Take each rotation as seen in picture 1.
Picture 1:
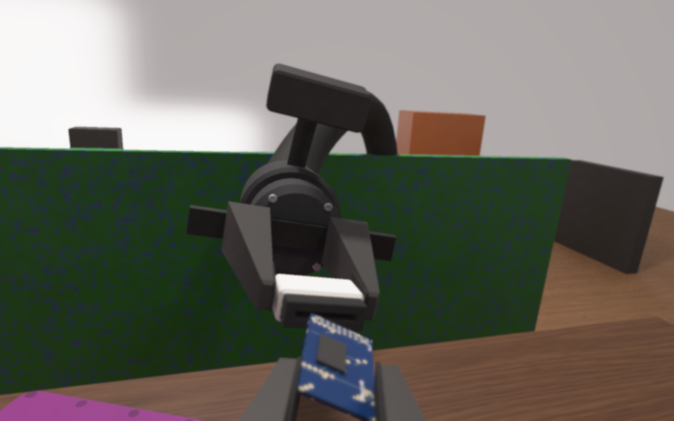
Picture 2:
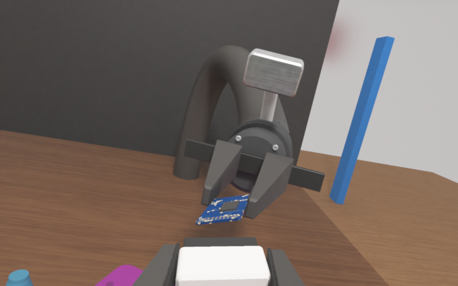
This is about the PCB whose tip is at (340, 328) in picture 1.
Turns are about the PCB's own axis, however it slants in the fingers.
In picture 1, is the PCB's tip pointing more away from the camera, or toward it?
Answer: away

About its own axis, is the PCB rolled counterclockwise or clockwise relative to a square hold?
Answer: clockwise
